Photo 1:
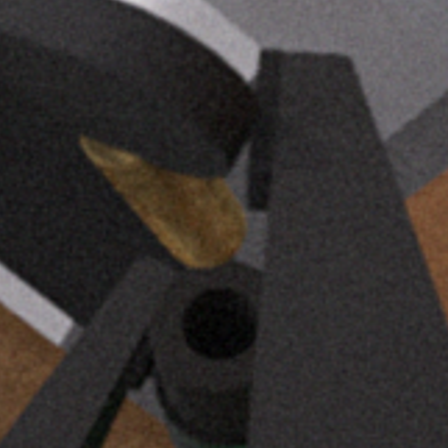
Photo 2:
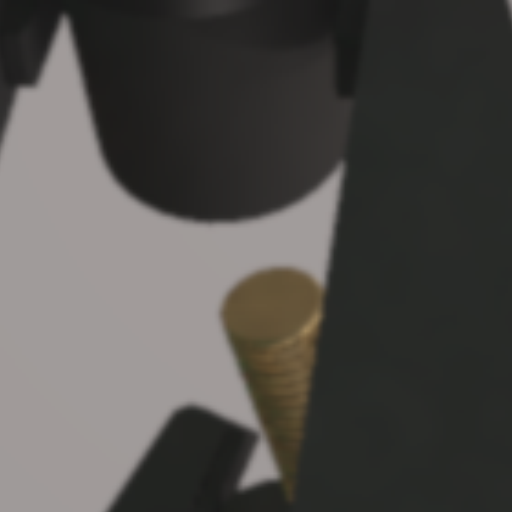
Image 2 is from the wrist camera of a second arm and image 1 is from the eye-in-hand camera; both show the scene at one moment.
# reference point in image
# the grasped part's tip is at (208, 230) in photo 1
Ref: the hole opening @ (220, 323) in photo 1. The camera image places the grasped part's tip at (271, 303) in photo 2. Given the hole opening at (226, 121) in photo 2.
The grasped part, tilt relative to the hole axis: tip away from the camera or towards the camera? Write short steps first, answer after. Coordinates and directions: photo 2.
Tip at (271, 303)
10 mm back along its center line: (295, 374)
If it were straight, that would be at (280, 360)
The difference has a component of 17.1 px towards the camera
At about 9.0 px/mm, that's 17.1 / 9.0 = 1.9 mm
Its tail end leans asin(1.9 / 10) = 11° that way, so its tip points away from the camera
=> away

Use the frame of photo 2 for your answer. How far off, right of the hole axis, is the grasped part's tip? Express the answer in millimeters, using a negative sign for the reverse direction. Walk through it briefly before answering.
Tip at (271, 303), hole at (226, 121)
Gap along the axis ≈ 27.1 mm
Pushed straight in, it lands at (241, 108)
Its miss has a component of 17.1 px right
Scale that way ≈ 13.06 px/mm
Offset = 17.1 / 13.06 = 1.3 mm
=> 1.3

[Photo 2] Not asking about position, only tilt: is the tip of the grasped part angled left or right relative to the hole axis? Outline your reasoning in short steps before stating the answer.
Tip at (271, 303)
10 mm back along its center line: (295, 374)
If it were straight, that would be at (280, 360)
The difference has a component of 12.5 px right
At about 10.58 px/mm, that's 12.5 / 10.58 = 1.2 mm
Its tail end leans asin(1.2 / 10) = 7° that way, so its tip points left
=> left
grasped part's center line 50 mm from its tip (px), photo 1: (51, 21)
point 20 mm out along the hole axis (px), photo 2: (250, 270)
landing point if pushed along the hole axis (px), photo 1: (218, 312)

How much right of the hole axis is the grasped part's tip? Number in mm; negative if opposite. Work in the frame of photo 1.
-0.1
